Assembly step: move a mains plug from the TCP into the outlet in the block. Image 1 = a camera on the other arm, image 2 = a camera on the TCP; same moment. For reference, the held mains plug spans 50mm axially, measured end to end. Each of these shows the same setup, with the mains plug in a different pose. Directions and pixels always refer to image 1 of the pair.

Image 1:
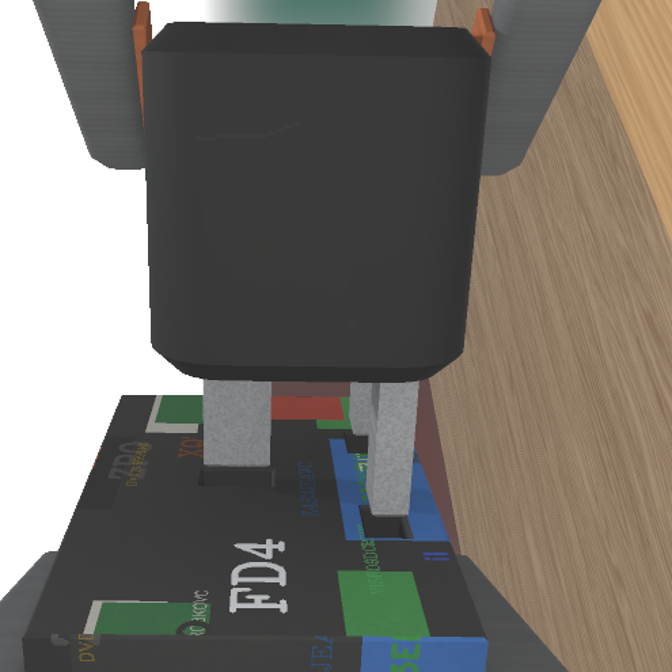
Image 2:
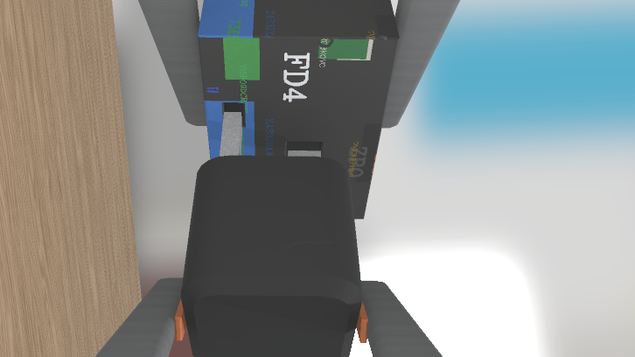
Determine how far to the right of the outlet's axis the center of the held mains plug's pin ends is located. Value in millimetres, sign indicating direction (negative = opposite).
0.0

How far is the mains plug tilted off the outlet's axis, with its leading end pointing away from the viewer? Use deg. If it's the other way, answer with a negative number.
0

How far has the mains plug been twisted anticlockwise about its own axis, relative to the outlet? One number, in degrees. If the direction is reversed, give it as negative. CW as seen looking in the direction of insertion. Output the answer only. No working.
0
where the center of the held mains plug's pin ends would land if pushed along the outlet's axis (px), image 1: (297, 477)
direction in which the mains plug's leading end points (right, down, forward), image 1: [-0.02, 0.93, 0.35]
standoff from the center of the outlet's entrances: 2.1 mm

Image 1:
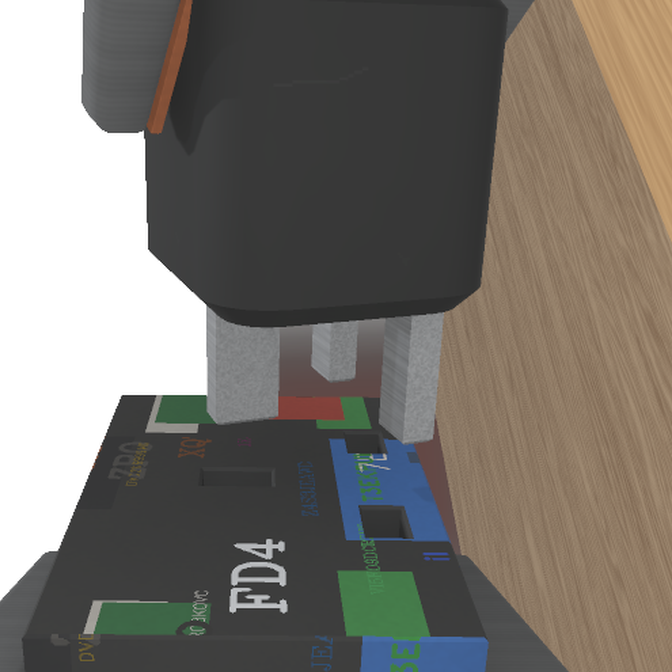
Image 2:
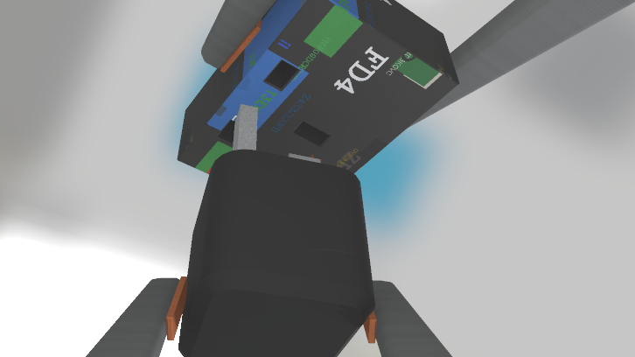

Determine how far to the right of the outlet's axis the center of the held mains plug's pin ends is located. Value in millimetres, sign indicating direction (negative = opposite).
-0.2

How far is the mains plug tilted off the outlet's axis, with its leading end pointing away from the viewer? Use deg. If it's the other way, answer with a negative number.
0

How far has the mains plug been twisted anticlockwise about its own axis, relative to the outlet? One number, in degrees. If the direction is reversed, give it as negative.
19
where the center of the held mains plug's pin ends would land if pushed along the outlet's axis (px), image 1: (297, 457)
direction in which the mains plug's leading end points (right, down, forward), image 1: [-0.02, 0.93, 0.35]
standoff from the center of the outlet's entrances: 6.5 mm

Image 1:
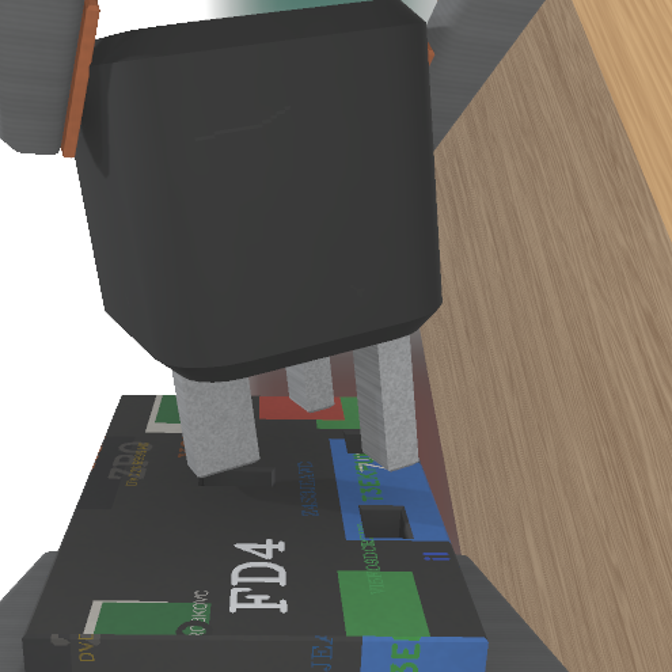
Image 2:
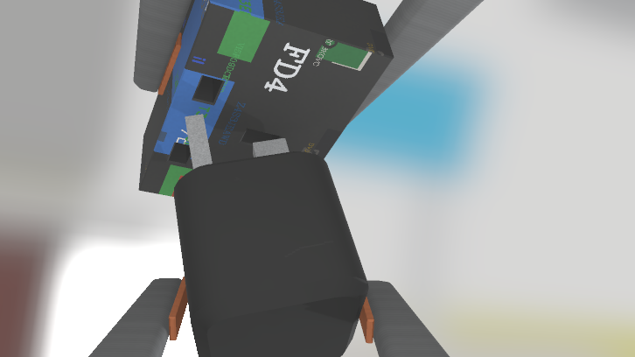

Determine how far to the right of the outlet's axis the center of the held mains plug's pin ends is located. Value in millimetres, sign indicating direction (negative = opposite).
-2.3

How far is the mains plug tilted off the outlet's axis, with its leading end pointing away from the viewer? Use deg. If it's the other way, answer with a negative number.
0

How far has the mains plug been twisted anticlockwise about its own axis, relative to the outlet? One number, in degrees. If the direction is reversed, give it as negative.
22
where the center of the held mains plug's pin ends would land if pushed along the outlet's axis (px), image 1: (279, 470)
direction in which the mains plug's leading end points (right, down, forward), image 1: [0.12, 0.93, 0.35]
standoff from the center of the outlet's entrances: 2.8 mm

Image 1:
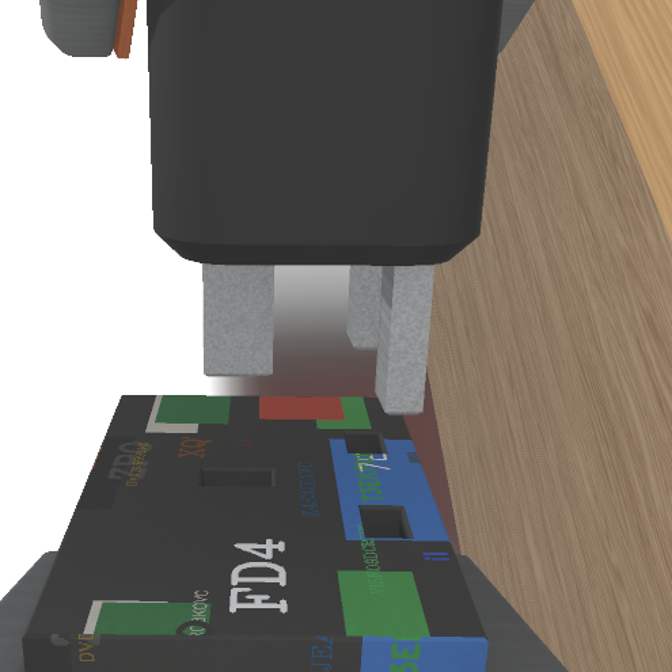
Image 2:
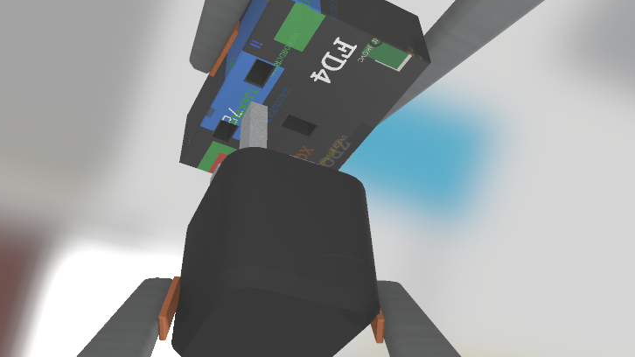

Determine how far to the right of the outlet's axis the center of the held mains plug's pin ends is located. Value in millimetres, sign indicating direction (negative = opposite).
0.0

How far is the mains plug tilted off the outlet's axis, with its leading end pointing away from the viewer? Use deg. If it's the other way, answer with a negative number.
0

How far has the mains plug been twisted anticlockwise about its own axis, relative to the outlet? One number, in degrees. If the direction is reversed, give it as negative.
3
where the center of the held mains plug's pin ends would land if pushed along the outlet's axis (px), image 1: (297, 477)
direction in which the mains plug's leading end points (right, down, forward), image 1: [-0.02, 0.93, 0.35]
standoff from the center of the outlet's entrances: 13.9 mm

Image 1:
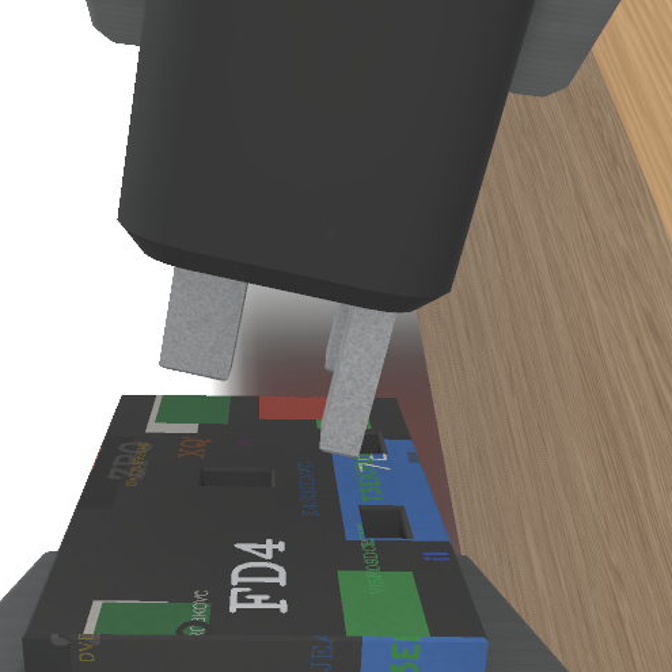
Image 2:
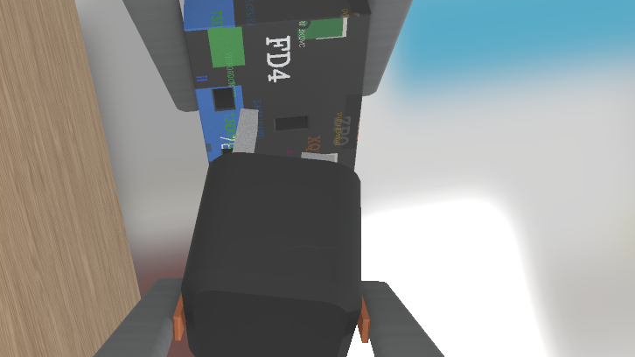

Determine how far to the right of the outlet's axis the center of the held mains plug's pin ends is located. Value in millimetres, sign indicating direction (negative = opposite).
-4.9

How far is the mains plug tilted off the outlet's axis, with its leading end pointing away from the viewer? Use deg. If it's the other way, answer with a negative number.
3

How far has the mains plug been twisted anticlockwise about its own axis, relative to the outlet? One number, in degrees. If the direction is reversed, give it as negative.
-5
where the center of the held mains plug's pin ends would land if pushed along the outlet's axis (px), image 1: (257, 489)
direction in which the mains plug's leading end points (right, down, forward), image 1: [-0.20, 0.90, 0.40]
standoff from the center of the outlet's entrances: 13.6 mm
